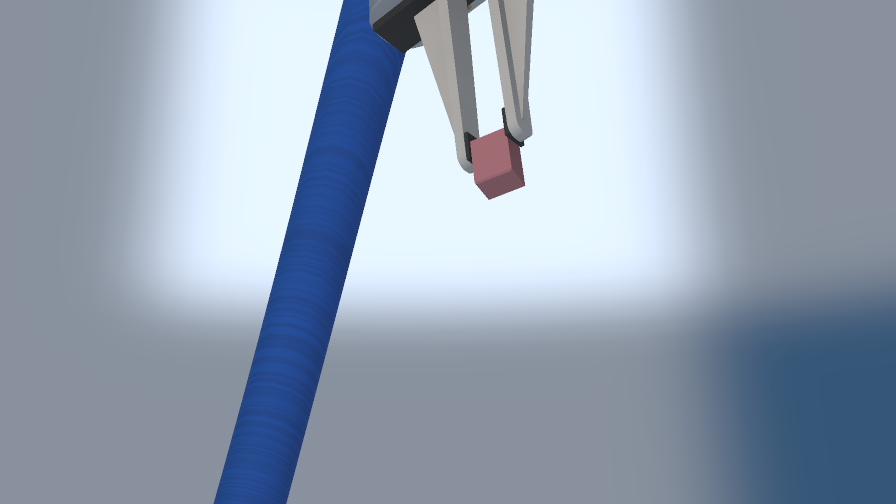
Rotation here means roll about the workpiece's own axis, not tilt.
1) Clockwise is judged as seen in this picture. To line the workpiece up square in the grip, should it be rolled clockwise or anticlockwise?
Anticlockwise

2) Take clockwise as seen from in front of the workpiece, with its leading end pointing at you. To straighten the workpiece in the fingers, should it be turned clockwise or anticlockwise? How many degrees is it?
Anticlockwise, 14°

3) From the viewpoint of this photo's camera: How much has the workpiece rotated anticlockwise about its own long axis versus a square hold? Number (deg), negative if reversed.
-14
